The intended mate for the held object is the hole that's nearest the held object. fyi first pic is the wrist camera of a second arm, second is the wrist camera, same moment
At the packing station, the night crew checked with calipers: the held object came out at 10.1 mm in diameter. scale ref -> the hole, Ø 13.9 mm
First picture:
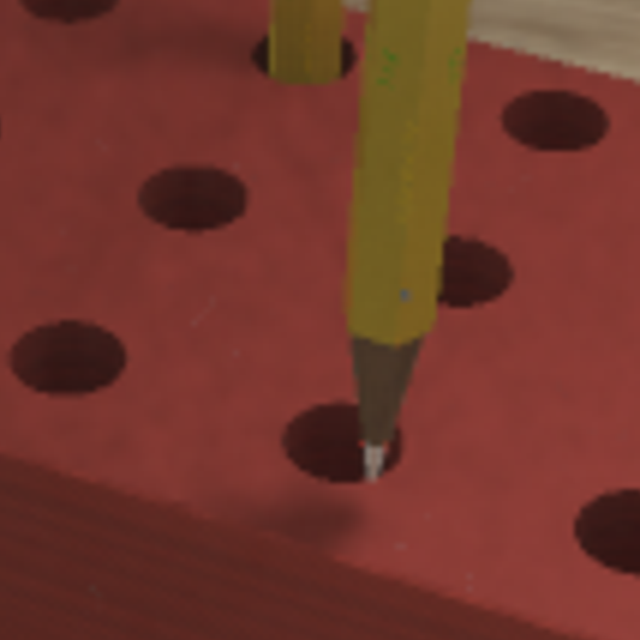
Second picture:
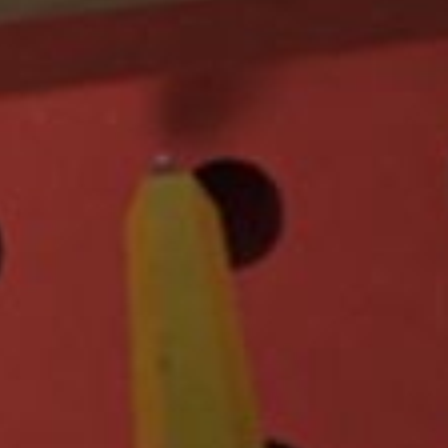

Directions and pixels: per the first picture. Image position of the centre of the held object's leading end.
(372, 476)
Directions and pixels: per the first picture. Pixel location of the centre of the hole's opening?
(343, 442)
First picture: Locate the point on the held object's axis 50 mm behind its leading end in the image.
(411, 77)
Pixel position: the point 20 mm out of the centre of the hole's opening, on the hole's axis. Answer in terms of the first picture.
(353, 297)
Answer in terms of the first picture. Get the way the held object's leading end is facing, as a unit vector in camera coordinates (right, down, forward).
[0.01, 0.68, 0.74]
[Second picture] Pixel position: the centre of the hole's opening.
(228, 214)
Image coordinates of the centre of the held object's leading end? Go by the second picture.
(164, 160)
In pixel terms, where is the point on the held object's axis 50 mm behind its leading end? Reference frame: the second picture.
(182, 306)
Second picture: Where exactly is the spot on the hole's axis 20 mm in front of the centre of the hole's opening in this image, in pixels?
(241, 268)
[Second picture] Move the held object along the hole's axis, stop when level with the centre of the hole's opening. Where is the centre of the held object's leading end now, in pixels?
(163, 150)
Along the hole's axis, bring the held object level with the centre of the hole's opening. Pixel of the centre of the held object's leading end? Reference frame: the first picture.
(369, 507)
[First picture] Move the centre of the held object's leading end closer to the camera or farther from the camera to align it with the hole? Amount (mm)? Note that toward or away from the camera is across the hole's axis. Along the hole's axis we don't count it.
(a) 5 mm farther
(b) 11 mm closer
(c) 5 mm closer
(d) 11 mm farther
d
